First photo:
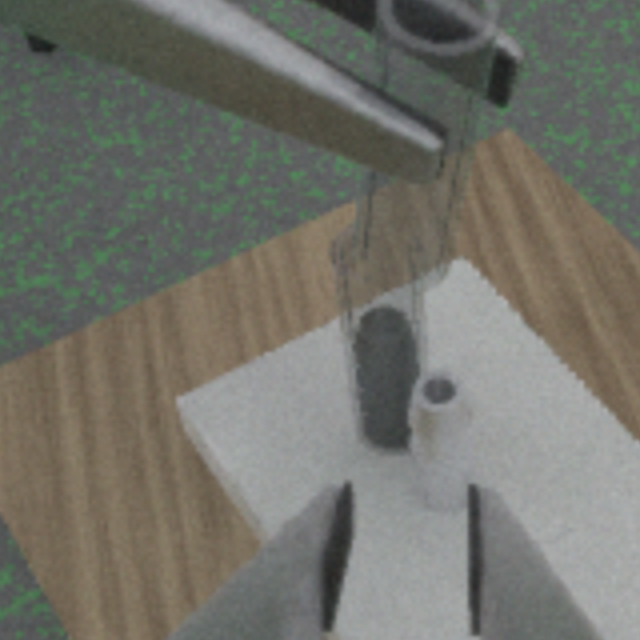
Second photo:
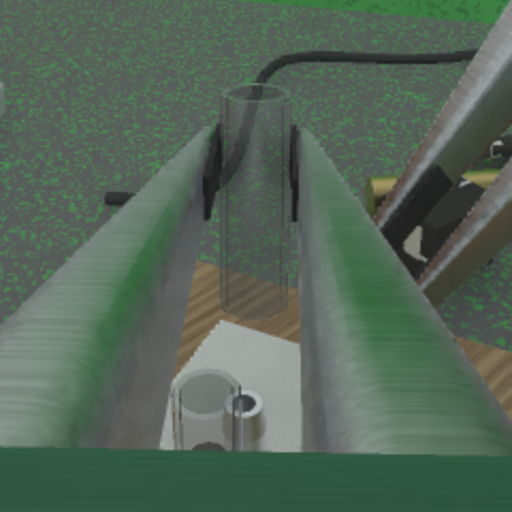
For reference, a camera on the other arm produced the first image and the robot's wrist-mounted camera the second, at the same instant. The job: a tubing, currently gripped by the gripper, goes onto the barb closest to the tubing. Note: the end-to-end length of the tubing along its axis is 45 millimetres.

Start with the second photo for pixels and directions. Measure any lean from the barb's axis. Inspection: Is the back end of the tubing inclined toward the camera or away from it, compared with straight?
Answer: The back end is inclined 10° away from the camera.

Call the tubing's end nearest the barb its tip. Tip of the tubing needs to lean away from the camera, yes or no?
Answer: Yes

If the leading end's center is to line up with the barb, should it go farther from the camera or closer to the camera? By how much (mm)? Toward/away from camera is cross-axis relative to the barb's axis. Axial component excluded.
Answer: farther, 3.6 mm

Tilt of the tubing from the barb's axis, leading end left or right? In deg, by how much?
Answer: 0 degrees

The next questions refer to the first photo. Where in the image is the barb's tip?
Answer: (439, 390)

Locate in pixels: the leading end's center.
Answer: (401, 255)

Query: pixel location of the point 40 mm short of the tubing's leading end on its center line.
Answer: (434, 40)

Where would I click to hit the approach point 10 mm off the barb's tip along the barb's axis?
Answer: (436, 349)

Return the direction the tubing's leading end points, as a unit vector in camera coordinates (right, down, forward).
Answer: [-0.12, 0.52, 0.85]

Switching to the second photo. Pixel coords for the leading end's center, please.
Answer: (254, 303)

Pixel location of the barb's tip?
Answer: (243, 403)

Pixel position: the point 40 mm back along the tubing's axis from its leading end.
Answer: (255, 116)

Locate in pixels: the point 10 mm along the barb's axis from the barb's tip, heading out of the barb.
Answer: (243, 368)

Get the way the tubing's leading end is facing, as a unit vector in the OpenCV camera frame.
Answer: [-0.01, 0.97, 0.25]

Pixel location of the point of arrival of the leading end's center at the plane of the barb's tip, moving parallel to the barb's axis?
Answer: (253, 415)

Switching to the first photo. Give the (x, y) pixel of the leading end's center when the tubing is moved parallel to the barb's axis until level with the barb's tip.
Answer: (412, 391)

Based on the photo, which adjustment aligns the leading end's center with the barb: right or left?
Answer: right

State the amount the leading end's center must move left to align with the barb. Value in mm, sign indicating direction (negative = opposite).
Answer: -4.2
